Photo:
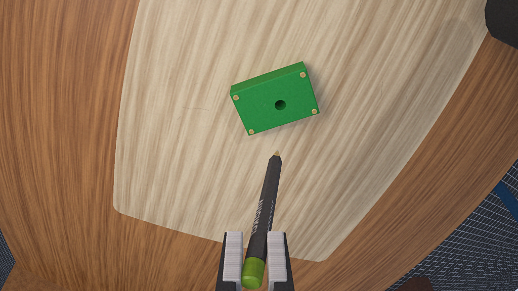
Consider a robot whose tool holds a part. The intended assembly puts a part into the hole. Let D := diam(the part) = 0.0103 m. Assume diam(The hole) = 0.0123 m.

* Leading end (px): (277, 150)
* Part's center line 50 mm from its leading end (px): (271, 183)
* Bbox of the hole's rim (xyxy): [274, 100, 286, 110]
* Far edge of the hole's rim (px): (281, 110)
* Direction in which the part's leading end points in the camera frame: [0.14, -0.43, 0.89]
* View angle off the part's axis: 27 degrees
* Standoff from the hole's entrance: 81 mm
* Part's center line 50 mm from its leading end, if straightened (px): (281, 191)
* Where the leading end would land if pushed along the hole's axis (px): (273, 107)
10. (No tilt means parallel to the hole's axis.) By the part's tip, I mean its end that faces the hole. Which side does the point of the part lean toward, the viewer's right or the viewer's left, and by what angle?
The viewer's right, 7°
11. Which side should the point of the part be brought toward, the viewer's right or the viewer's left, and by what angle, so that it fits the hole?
The viewer's left, 7°
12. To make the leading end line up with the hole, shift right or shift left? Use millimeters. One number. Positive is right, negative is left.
+8
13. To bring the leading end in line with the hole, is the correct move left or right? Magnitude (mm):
Right, 8 mm
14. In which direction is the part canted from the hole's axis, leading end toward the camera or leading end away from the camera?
Away
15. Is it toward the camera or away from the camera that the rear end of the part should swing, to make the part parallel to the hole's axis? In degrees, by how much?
Away, 9 degrees
